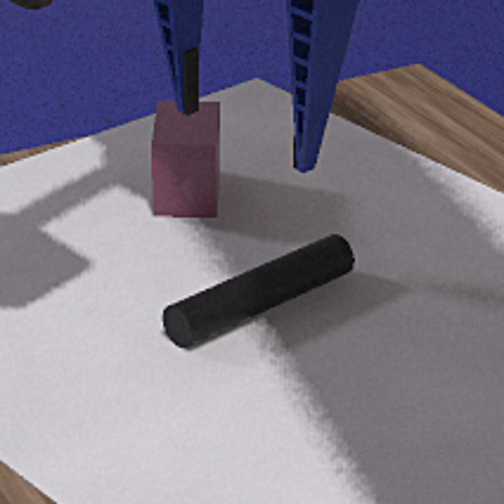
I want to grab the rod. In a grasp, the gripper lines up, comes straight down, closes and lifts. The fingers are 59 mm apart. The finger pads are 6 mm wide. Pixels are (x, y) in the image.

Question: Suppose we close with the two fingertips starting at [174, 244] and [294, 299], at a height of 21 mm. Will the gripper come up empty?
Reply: Yes
